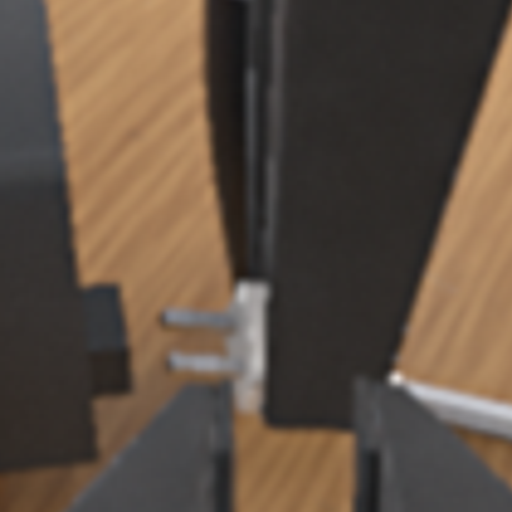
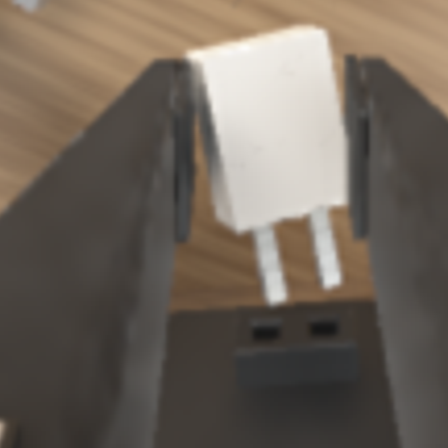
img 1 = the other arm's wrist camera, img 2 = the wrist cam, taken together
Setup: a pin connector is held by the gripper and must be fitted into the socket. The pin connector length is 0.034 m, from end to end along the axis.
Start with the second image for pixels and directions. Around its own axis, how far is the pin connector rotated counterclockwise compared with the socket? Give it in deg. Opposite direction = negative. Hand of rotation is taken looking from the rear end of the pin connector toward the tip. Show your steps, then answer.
Across its tip, its midline runs from (267, 302) to (337, 281)
Matched to the socket, that would run from (265, 298) to (340, 284)
So it's rolled about 21° counterclockwise
Answer: 21
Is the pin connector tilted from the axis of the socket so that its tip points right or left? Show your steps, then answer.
Tip at (302, 291)
30 mm back along its center line: (260, 74)
If it were straight, that would be at (286, 91)
The difference has a component of 25.0 px left
At about 7.78 px/mm, that's 25.0 / 7.78 = 3.2 mm
Its rear end leans asin(3.2 / 30) = 6° that way, so its tip points right
Answer: Right
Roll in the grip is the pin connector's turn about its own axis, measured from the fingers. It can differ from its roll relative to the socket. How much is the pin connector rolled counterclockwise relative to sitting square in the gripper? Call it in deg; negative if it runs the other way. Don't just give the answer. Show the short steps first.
Across its tip, its midline runs from (267, 302) to (337, 281)
Square in the fingers, that would run from (265, 298) to (340, 284)
So it's rolled about 18° counterclockwise
Answer: 18
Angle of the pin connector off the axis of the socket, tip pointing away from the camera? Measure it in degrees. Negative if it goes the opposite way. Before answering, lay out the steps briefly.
If it were straight, the pin connector would be seen about 55° from end-on
It's seen about 72° from end-on
Its rear end leans 72 - 55 = 17° farther from the camera, so its tip points closer to the camera
Answer: -17
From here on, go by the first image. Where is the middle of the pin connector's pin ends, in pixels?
(166, 342)
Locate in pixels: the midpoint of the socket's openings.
(127, 337)
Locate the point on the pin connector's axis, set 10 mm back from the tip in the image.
(229, 346)
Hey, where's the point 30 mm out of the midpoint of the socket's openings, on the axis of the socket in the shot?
(328, 316)
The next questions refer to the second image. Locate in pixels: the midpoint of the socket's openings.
(294, 328)
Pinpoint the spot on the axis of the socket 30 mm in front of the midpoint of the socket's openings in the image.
(277, 133)
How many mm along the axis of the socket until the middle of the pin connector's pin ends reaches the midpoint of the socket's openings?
5.5 mm
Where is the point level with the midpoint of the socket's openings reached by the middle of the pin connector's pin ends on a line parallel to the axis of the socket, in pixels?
(305, 324)
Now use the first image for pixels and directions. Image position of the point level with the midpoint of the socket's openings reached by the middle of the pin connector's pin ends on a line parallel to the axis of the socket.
(128, 346)
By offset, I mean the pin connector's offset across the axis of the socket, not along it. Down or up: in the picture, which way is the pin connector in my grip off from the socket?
down
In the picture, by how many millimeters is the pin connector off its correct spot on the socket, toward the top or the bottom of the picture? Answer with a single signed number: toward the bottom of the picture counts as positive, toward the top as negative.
+1.4 mm
